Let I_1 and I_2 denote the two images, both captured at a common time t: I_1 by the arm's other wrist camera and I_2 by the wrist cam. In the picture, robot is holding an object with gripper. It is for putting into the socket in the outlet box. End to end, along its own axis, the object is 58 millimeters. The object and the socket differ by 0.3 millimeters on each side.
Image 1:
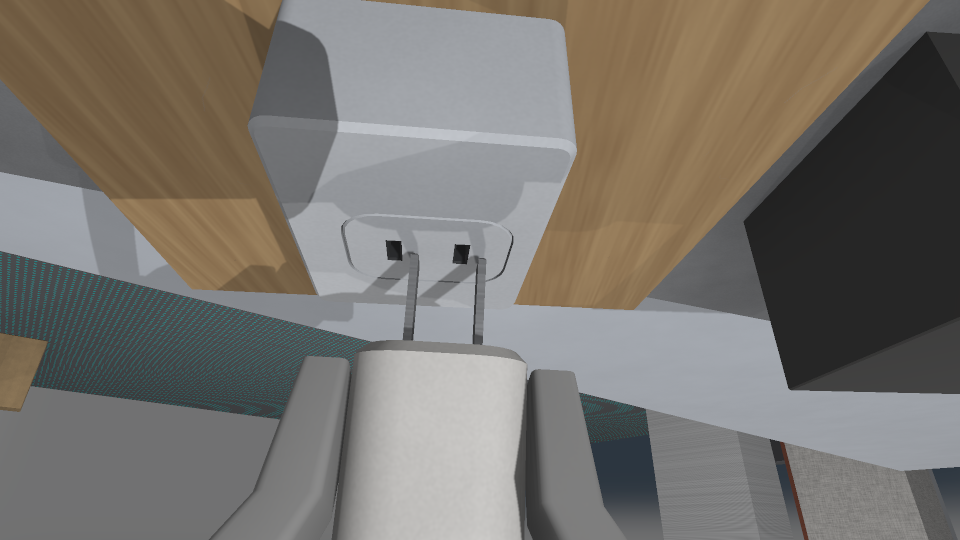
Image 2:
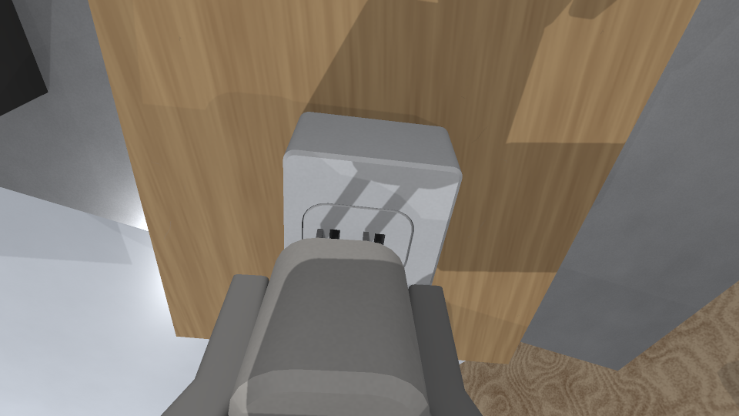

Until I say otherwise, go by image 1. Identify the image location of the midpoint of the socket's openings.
(427, 252)
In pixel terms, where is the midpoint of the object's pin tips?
(448, 260)
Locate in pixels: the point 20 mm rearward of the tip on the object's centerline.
(441, 364)
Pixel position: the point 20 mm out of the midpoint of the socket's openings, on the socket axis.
(422, 353)
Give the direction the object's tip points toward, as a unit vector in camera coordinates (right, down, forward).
[0.05, -0.95, 0.32]
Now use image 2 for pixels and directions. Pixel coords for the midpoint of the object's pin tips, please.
(342, 239)
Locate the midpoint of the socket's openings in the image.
(356, 242)
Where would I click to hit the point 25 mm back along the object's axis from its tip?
(338, 296)
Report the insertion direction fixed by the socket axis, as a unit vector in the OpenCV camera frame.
[0.02, -0.57, 0.82]
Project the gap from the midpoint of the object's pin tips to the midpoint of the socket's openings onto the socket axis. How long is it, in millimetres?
0.8 mm
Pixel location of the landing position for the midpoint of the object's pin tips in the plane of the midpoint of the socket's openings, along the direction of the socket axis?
(342, 237)
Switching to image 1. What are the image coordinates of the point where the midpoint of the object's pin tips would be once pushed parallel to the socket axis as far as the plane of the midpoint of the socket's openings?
(448, 256)
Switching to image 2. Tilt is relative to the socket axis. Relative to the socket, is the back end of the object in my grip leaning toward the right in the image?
Yes
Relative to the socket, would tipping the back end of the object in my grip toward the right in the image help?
No
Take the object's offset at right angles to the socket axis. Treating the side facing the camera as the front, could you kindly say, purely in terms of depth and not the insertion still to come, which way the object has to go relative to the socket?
Toward the back
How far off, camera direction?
1.3 mm too close to the camera.
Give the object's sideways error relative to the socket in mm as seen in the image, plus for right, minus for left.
-4.0 mm
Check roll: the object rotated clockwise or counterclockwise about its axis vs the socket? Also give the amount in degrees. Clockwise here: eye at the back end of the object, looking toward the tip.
1° counterclockwise
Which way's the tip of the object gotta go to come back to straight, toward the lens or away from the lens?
Toward
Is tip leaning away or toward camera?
away
